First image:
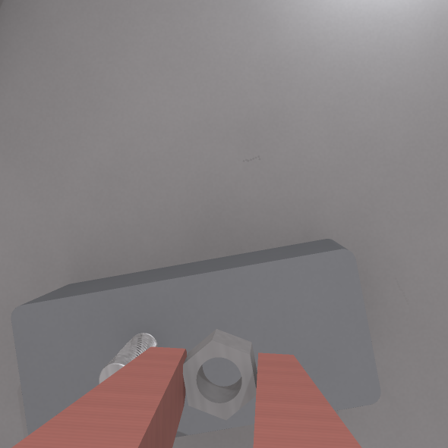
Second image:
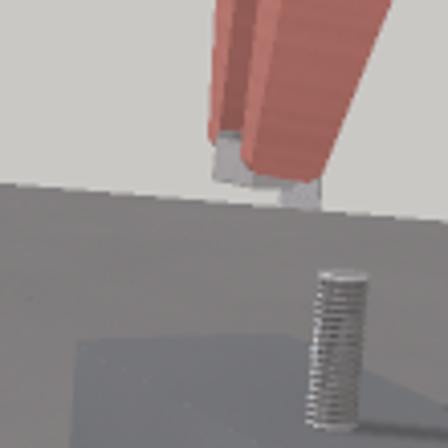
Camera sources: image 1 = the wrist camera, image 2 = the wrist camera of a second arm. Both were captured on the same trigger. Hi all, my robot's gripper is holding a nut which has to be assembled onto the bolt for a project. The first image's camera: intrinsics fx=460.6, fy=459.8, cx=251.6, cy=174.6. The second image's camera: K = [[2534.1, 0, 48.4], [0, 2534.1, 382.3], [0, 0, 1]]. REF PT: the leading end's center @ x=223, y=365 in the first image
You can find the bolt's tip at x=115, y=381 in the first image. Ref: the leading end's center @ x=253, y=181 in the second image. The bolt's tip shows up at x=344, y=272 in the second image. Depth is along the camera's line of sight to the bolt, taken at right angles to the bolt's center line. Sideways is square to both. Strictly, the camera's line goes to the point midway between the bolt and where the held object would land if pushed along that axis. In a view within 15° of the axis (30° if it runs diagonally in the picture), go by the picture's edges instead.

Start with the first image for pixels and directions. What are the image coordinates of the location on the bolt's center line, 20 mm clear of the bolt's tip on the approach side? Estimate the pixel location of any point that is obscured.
x=61, y=447
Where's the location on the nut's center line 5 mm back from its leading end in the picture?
x=219, y=379
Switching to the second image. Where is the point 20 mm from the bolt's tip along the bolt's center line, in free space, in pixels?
x=359, y=93
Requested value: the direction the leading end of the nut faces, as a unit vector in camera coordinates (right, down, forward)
[-0.10, 0.97, 0.24]
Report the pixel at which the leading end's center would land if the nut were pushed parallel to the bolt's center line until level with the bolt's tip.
x=248, y=241
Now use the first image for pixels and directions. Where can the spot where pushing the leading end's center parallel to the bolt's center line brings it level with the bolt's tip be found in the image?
x=227, y=349
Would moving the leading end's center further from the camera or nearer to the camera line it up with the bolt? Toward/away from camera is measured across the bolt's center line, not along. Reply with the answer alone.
further
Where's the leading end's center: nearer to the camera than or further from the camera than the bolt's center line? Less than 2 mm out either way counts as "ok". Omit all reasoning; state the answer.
nearer
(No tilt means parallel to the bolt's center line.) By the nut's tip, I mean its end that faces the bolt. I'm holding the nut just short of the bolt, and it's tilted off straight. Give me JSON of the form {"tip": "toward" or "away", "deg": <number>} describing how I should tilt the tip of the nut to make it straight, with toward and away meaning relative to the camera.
{"tip": "away", "deg": 3}
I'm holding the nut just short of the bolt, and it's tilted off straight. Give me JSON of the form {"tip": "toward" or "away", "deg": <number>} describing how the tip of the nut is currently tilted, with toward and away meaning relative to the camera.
{"tip": "toward", "deg": 3}
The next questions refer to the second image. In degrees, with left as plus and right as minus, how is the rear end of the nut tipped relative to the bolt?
-3°
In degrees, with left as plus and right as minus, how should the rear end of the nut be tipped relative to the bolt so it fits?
+3°
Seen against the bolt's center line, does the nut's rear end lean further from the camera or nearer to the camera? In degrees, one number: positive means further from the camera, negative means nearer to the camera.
0
